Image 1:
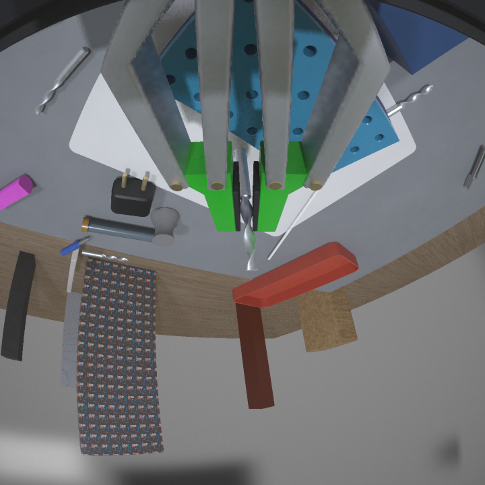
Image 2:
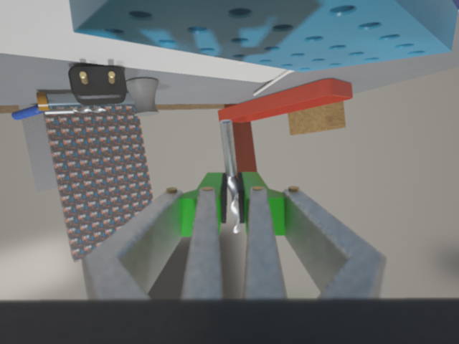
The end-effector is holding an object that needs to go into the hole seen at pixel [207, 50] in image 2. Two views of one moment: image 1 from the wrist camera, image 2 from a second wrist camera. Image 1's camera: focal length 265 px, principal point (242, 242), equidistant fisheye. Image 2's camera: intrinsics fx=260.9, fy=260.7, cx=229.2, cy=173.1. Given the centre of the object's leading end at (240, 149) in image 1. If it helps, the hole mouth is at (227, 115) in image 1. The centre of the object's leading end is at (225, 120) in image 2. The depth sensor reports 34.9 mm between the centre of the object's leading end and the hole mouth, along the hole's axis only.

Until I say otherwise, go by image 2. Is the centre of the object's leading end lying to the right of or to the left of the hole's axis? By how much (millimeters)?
8.5 mm right
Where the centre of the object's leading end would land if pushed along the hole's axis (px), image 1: (240, 112)
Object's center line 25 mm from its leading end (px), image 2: (230, 165)
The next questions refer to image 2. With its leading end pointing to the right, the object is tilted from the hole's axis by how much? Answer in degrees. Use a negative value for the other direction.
-5.8
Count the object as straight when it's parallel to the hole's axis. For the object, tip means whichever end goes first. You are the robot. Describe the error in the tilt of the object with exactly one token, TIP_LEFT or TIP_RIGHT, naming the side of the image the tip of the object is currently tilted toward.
TIP_LEFT
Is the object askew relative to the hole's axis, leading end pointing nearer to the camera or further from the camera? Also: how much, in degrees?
8.6 degrees nearer
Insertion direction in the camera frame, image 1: [0.00, -0.92, 0.39]
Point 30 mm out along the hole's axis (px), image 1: (225, 147)
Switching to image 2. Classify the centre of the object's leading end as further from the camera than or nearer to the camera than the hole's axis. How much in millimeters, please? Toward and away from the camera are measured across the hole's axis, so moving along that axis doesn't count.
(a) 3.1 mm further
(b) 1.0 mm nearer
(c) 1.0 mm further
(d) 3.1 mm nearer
d
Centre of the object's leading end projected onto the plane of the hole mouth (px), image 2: (224, 48)
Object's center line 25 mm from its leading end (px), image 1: (244, 188)
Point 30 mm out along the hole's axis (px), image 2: (209, 111)
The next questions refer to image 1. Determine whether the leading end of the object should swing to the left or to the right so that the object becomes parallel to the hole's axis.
Right
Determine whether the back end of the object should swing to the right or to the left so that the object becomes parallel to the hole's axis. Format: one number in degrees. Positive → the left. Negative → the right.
+5.9
